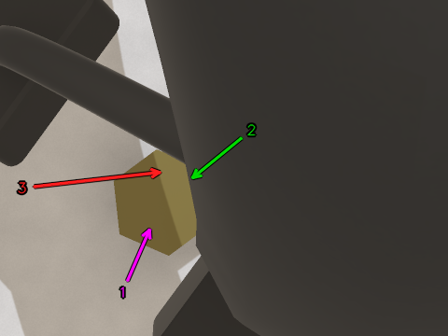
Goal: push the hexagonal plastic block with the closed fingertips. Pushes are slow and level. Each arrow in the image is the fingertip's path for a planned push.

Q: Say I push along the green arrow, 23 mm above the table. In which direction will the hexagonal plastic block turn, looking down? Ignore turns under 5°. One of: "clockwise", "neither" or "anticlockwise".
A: neither
